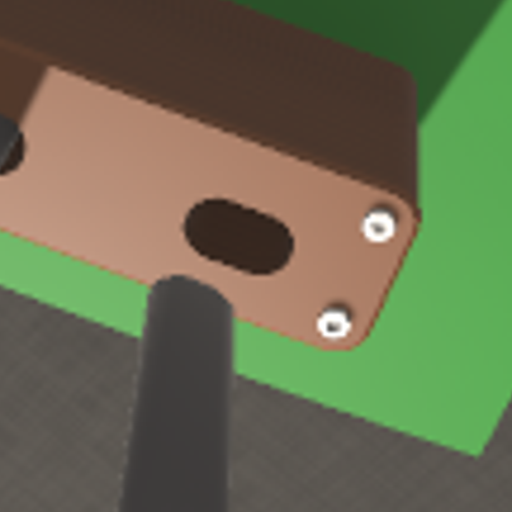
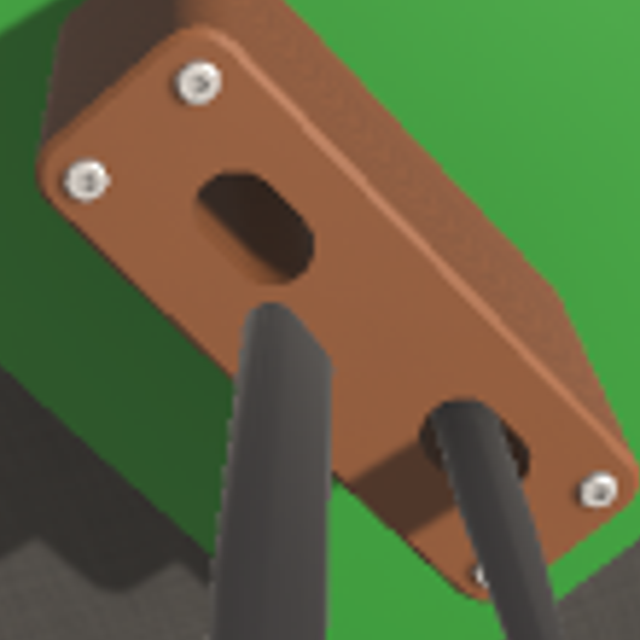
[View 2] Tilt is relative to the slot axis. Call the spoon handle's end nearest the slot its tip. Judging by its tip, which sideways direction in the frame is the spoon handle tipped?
Right

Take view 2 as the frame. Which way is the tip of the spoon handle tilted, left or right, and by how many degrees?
Right, 6 degrees

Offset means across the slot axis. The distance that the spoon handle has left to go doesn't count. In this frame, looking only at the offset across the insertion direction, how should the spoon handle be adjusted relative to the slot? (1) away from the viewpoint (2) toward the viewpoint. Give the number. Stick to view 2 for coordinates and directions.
2

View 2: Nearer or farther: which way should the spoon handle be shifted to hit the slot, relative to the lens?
Nearer

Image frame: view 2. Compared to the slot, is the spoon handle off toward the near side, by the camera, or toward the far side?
Toward the far side, 3.5 mm.

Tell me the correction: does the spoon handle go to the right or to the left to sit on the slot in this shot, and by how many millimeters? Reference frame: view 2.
To the left, 2.2 millimeters

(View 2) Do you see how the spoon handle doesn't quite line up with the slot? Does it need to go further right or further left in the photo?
It needs to go further left.
